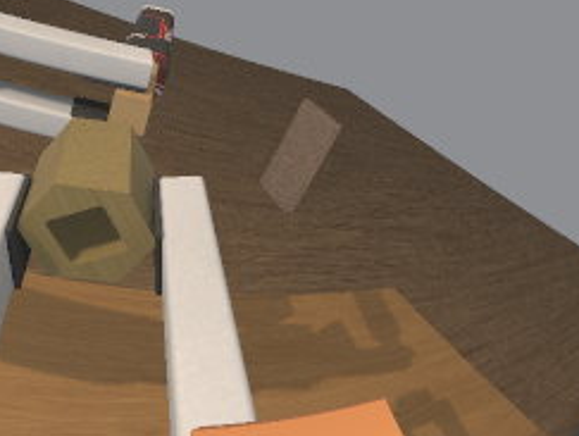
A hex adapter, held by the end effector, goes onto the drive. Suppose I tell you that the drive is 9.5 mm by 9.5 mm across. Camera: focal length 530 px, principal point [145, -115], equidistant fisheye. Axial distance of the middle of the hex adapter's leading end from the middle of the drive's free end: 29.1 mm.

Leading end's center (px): [97, 162]
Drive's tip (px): [128, 114]
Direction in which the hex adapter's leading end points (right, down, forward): [-0.01, 0.00, 1.00]
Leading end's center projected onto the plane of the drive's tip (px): [116, 112]
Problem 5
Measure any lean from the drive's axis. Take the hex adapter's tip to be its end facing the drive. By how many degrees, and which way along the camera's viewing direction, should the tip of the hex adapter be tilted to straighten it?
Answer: 3° away from the camera
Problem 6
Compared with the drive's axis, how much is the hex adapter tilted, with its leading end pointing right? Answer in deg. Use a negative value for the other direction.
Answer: -6
